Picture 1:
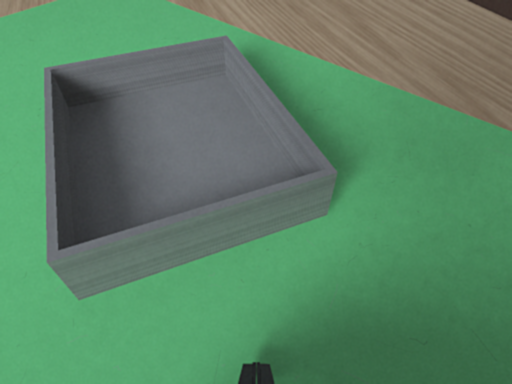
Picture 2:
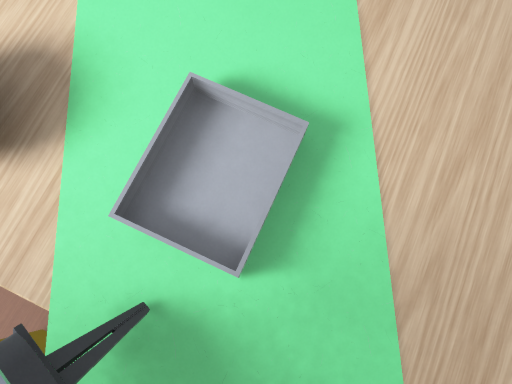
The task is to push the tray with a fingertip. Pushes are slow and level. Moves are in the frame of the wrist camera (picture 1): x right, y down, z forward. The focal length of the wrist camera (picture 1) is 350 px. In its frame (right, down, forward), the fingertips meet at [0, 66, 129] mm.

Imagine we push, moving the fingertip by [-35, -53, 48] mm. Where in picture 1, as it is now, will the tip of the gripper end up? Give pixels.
[186, 217]

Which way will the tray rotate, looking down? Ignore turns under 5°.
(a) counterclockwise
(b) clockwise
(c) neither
c

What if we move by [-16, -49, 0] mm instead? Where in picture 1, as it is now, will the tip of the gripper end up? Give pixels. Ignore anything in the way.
[213, 238]
